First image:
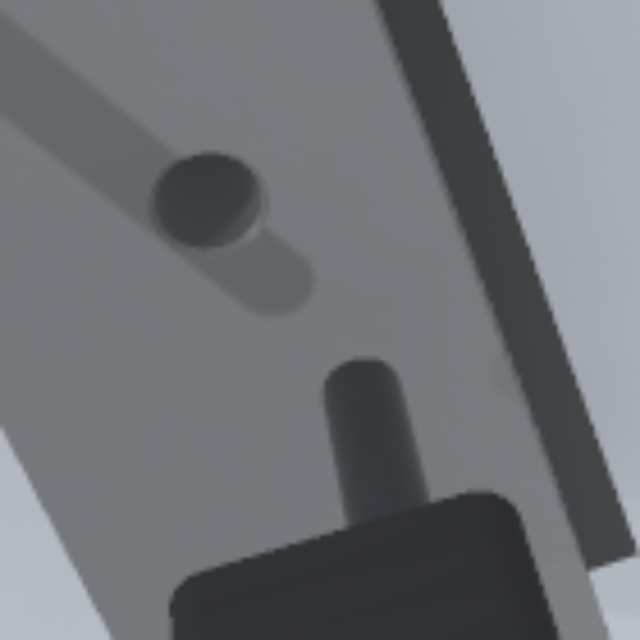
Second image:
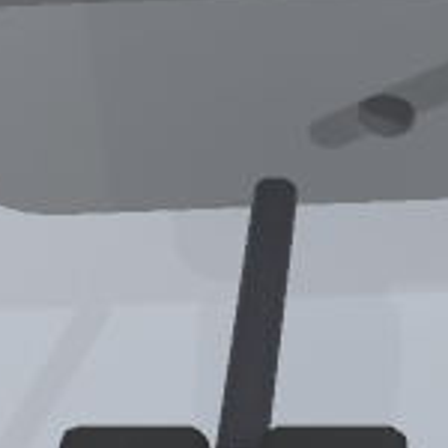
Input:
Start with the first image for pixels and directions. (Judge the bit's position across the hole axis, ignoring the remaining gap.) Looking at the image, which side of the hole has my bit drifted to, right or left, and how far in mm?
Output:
Right, 5.0 mm
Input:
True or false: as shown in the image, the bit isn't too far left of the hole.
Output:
True
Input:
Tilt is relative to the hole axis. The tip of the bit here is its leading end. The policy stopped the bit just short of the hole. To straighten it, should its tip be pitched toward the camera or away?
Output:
Its tip should be pitched toward the camera.
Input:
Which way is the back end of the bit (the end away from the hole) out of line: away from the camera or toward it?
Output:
Toward it
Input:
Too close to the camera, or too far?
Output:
Too far.
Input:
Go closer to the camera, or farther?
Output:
Closer.
